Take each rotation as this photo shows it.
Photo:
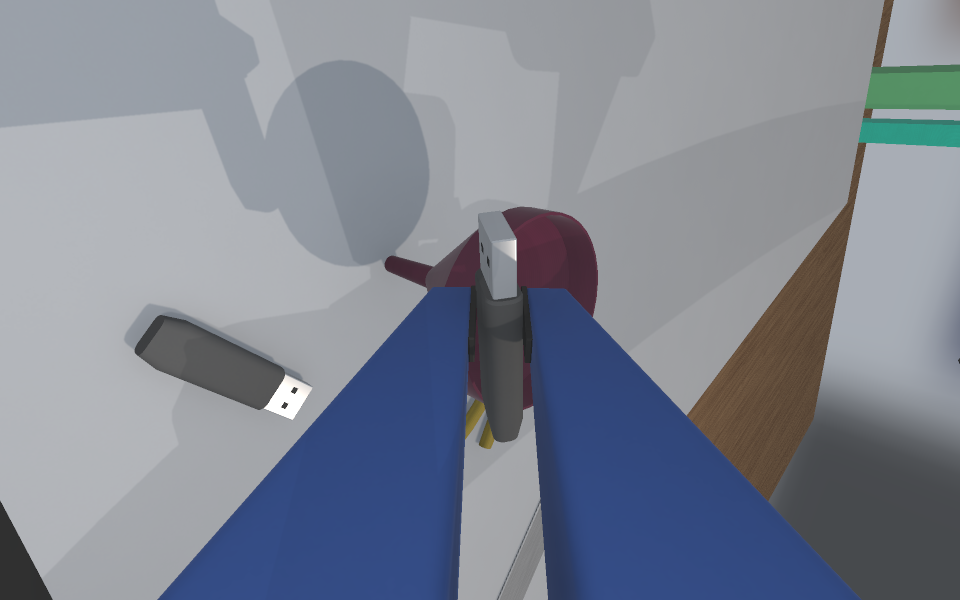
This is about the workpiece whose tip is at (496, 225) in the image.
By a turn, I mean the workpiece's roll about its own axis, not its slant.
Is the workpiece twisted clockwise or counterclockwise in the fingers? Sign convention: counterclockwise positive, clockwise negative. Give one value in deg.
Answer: 12
